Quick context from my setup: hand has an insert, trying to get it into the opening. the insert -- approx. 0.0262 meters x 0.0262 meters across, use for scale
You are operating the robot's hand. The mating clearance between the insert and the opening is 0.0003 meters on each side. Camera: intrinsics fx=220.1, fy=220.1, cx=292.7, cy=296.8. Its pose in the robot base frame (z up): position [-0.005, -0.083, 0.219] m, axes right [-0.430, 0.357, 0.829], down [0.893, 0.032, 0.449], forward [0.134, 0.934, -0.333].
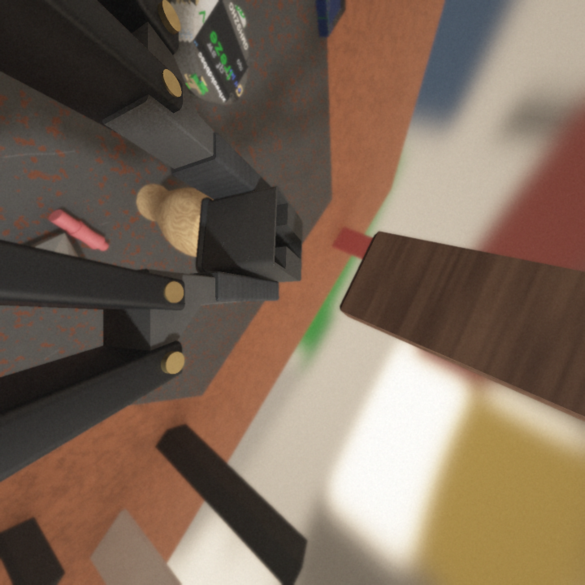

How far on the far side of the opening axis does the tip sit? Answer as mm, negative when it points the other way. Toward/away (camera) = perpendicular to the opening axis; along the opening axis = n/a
-6.0
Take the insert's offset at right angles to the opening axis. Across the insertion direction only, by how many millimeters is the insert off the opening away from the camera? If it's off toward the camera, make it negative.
-6.0 mm
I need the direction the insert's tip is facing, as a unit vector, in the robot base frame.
[0.09, 0.21, -0.97]
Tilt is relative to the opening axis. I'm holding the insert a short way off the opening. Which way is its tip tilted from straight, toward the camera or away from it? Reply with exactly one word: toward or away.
away
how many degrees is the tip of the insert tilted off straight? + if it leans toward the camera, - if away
-17°
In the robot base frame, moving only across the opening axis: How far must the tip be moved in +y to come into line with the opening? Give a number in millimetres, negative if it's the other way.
+2.0
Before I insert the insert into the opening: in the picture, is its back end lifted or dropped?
Dropped
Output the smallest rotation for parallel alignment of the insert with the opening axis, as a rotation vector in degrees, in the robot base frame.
[-11, -23, -6]
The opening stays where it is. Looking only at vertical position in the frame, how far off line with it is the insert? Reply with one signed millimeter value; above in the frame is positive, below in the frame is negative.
-18.6 mm
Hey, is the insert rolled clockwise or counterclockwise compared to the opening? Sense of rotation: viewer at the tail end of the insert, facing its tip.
Clockwise
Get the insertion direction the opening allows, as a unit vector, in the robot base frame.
[0.47, 0.00, -0.88]
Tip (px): (363, 283)
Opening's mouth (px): (290, 239)
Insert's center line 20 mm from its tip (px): (427, 305)
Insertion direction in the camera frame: [-0.93, 0.02, 0.36]
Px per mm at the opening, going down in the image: 2.6
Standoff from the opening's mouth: 27.8 mm
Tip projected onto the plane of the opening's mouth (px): (289, 287)
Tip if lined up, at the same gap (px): (362, 230)
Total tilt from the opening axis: 26°
